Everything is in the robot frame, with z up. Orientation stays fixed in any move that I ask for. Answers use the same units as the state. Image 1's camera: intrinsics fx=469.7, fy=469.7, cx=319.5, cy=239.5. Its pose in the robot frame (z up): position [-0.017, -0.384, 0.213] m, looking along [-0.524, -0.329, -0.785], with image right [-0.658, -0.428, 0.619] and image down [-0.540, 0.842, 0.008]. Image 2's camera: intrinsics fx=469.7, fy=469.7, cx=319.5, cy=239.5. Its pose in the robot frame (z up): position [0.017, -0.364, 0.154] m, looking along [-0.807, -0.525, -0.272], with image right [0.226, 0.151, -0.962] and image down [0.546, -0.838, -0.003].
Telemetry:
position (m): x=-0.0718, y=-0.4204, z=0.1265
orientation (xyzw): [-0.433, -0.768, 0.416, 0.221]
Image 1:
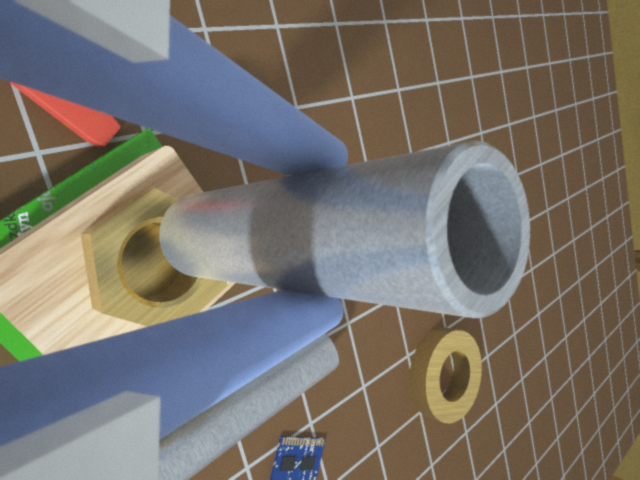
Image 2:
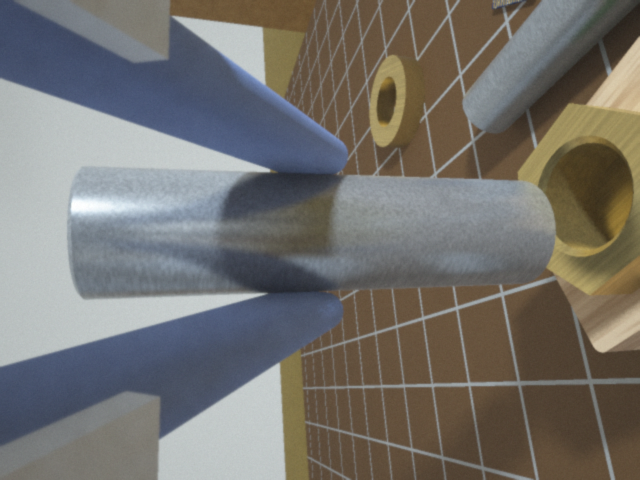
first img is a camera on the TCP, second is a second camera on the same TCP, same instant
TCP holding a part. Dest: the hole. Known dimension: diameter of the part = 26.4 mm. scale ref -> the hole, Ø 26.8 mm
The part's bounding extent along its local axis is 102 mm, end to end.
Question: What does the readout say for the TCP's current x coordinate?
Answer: -0.0718
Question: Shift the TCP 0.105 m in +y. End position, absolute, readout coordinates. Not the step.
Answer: x=-0.0718, y=-0.3154, z=0.1265
